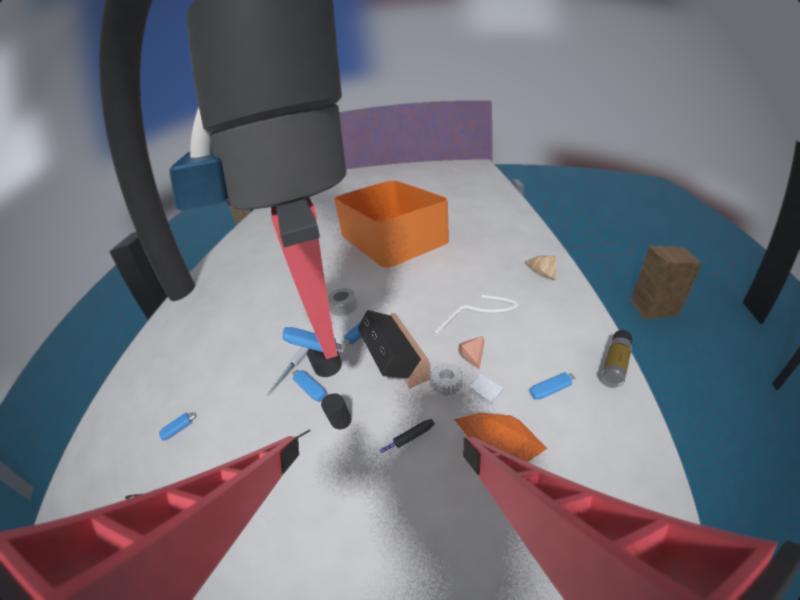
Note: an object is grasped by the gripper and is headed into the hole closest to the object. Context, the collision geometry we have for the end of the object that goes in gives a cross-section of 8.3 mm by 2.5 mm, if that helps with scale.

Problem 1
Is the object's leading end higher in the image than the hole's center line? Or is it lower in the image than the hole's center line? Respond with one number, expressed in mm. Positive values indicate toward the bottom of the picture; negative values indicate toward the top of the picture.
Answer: 4
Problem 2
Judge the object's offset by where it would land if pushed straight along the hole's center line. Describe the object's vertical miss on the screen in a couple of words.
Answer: Too far down
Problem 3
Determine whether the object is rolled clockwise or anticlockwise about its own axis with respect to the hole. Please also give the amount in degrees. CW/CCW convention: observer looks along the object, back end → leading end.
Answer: Can't tell exactly from this view: somewhere between 11 degrees clockwise and 31 degrees anticlockwise. I'd look again from closer, or from another side.
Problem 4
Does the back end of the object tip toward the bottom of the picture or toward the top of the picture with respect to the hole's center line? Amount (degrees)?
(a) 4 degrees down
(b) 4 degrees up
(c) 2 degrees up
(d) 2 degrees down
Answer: b
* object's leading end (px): (342, 348)
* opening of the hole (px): (382, 350)
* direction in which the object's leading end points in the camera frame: [0.82, 0.28, 0.49]
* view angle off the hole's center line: 56 degrees
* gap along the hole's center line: 36 mm
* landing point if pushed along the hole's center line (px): (380, 354)
